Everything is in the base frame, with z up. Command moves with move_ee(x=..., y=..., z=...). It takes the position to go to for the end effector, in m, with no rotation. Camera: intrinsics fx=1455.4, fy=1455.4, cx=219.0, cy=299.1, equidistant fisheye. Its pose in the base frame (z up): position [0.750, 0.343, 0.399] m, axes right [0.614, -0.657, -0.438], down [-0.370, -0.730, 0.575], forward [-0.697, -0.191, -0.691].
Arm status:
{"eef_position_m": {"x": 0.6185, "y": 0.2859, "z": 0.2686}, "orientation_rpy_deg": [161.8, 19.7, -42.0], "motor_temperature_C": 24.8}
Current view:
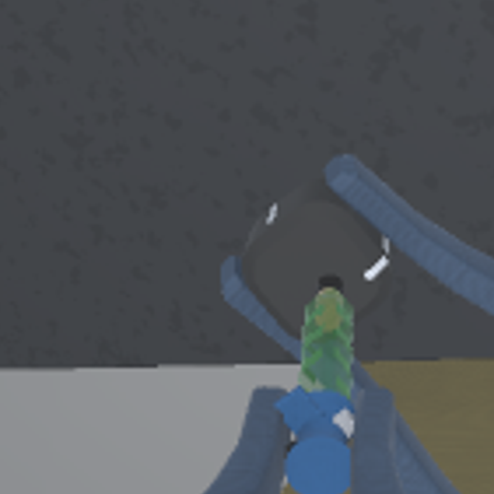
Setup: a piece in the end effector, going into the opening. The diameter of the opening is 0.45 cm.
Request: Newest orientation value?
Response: [161.8, 19.7, -42.0]

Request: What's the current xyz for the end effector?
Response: {"x": 0.6185, "y": 0.2859, "z": 0.2686}
